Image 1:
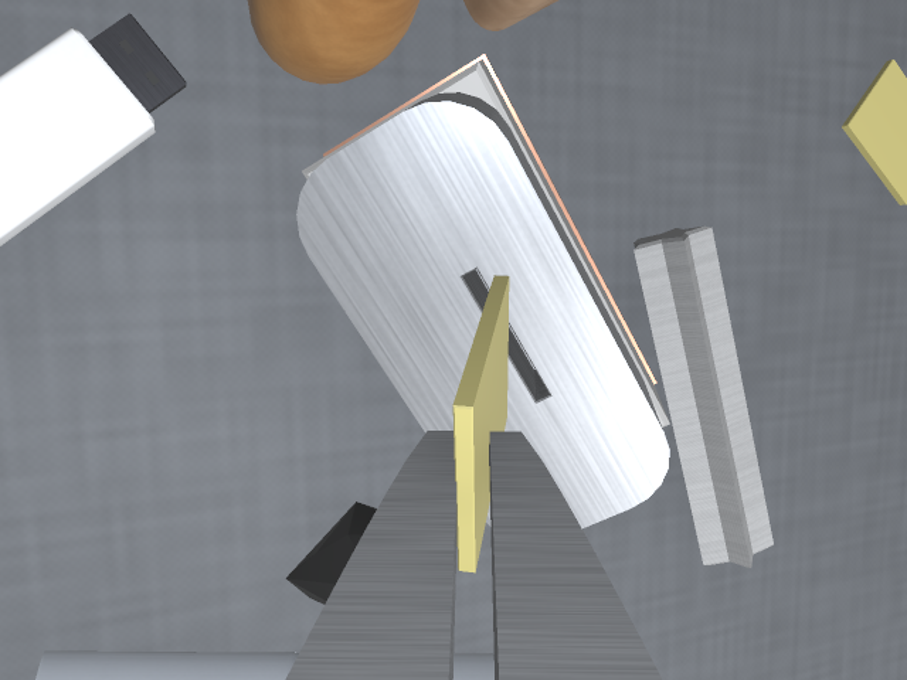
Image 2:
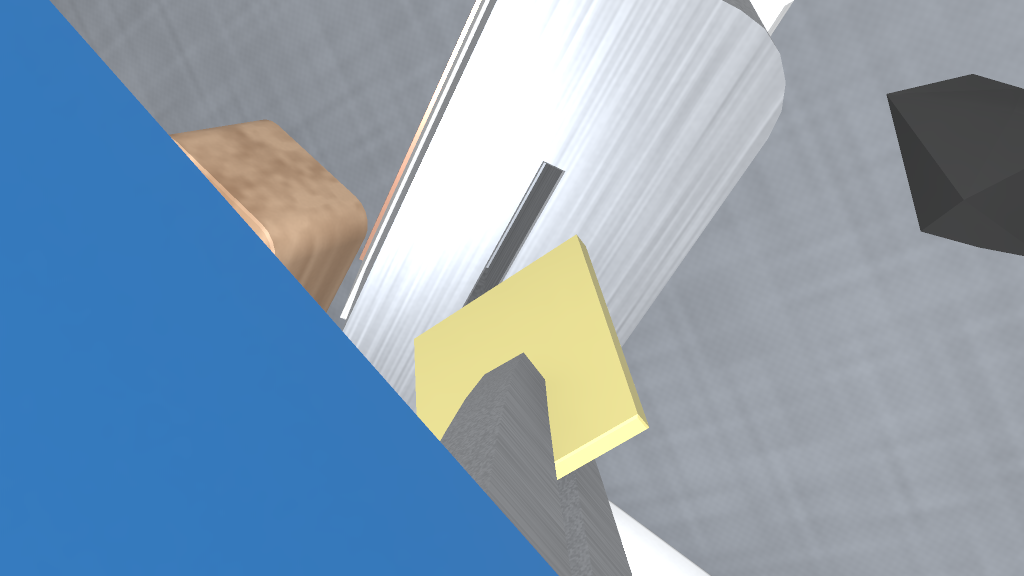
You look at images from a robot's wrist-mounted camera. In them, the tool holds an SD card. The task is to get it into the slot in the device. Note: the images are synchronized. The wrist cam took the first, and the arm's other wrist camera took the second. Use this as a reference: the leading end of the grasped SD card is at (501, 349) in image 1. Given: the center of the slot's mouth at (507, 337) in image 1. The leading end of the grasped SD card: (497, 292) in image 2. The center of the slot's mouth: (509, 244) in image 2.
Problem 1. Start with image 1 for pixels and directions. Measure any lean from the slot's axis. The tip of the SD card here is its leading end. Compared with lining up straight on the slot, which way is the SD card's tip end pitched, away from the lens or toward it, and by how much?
Toward the lens, 8°
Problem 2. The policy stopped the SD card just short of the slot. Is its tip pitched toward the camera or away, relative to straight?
Its tip is pitched toward the camera.
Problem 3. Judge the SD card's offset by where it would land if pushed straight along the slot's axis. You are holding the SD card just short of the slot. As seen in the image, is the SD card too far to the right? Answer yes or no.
No
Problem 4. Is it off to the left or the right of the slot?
left
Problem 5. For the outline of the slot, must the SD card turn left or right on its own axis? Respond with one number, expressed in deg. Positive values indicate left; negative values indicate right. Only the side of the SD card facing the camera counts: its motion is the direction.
30
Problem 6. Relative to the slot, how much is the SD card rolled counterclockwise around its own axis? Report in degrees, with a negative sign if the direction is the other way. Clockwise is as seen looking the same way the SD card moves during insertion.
-30
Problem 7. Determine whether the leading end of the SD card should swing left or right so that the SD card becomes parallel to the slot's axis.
Left
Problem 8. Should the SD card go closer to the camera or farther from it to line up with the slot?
Farther
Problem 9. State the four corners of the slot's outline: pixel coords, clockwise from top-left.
(462, 276), (476, 269), (550, 395), (536, 401)
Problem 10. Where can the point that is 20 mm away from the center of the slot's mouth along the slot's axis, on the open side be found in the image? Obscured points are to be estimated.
(506, 393)
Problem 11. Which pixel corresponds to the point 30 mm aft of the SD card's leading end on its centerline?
(467, 484)
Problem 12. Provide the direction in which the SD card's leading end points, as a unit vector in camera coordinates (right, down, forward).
[0.18, -0.51, 0.84]
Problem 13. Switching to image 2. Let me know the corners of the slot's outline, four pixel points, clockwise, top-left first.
(544, 163), (562, 172), (479, 317), (462, 310)
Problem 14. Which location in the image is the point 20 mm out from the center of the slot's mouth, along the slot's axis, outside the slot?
(497, 336)
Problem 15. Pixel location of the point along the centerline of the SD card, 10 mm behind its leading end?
(506, 342)
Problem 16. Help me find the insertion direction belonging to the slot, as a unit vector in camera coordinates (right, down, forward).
[0.07, -0.54, 0.84]
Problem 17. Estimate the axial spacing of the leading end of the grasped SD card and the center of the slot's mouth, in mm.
8.7 mm
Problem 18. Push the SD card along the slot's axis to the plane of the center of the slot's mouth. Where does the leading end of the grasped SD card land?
(503, 255)
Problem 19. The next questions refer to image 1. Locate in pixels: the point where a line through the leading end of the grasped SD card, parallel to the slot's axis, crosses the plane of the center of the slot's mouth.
(502, 328)
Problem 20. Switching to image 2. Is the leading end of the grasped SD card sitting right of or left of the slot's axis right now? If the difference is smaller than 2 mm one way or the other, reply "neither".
neither
